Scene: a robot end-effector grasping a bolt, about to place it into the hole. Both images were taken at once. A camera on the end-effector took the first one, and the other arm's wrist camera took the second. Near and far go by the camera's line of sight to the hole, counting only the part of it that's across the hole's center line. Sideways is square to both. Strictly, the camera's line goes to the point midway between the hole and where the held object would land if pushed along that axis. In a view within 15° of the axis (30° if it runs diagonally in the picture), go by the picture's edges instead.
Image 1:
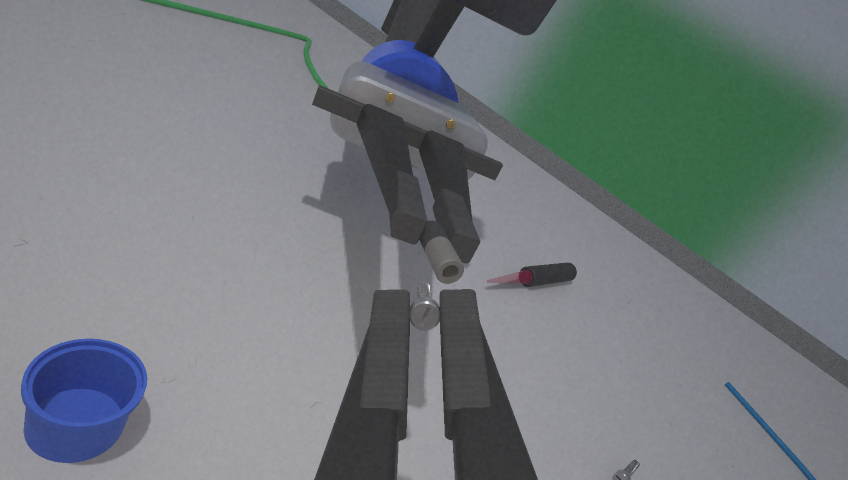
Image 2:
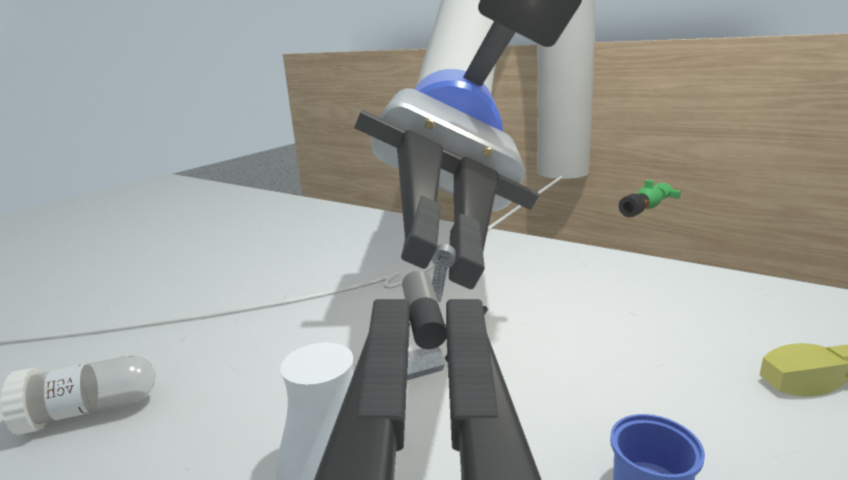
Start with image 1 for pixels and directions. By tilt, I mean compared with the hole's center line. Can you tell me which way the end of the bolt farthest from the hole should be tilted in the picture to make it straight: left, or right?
Right
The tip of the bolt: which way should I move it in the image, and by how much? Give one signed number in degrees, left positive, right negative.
5.5°
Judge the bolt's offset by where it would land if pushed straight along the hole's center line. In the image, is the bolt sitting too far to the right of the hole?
No
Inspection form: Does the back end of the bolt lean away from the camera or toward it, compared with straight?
The back end leans 20.1° toward the camera.
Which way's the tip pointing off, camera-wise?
Away from the camera.
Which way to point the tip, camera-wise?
Toward the camera.
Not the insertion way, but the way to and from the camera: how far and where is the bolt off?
0.6 mm too far from the camera
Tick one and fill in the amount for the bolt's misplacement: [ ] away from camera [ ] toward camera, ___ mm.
Away from camera, 0.6 mm
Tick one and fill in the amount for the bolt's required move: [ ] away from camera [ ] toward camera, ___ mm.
Toward camera, 0.6 mm
